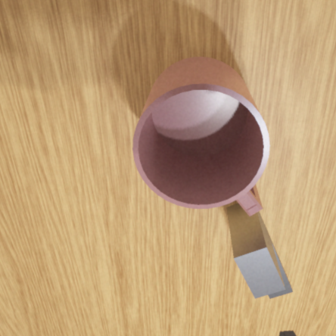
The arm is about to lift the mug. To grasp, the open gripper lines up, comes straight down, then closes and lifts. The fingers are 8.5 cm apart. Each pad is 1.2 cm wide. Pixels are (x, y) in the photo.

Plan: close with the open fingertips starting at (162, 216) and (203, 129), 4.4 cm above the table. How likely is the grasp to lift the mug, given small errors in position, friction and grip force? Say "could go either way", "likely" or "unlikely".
likely
